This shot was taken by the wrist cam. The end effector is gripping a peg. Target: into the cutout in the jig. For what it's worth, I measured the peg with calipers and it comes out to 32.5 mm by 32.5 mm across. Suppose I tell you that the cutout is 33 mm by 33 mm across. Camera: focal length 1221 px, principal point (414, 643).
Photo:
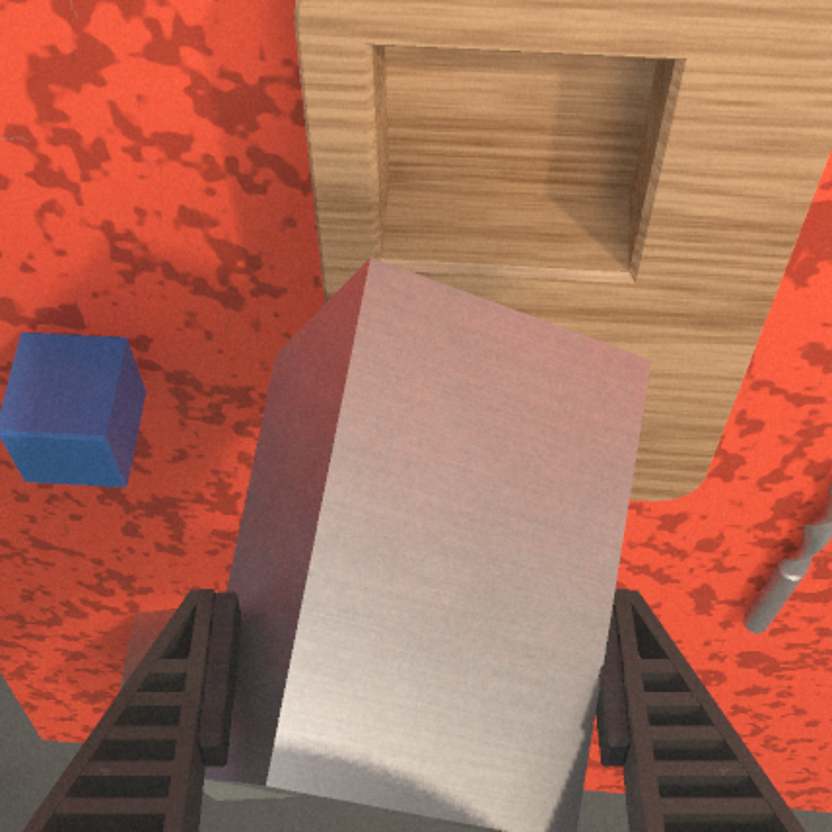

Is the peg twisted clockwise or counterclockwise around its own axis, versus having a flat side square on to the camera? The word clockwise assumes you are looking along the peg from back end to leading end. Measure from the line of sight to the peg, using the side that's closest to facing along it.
clockwise
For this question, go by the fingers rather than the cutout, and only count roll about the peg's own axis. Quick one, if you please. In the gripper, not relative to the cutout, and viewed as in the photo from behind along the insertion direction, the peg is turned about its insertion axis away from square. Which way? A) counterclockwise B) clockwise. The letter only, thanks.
B
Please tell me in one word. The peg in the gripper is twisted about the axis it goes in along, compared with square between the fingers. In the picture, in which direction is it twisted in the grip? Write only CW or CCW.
CW
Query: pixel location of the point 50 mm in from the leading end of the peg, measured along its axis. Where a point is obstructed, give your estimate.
(370, 792)
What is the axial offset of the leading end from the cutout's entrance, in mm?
26 mm
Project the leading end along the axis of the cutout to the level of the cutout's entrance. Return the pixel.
(464, 188)
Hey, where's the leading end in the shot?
(451, 357)
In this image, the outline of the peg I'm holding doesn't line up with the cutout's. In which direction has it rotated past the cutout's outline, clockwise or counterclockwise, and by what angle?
Clockwise, 26°.
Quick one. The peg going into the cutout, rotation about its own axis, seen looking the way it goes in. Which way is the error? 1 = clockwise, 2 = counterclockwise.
1
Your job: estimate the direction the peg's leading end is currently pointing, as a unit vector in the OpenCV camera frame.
[0.18, -0.97, 0.15]
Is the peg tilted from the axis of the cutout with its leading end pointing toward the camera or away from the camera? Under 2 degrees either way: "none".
toward
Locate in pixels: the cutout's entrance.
(512, 176)
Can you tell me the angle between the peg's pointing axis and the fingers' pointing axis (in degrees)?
29 degrees
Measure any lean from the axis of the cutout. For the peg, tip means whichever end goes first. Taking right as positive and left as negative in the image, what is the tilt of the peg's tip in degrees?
6°
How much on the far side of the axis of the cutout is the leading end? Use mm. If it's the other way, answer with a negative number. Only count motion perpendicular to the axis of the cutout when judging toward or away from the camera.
2
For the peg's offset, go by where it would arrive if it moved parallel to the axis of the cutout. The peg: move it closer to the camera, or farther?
Closer
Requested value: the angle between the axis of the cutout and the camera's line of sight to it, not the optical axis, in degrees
44 degrees
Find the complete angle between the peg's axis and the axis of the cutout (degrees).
17 degrees
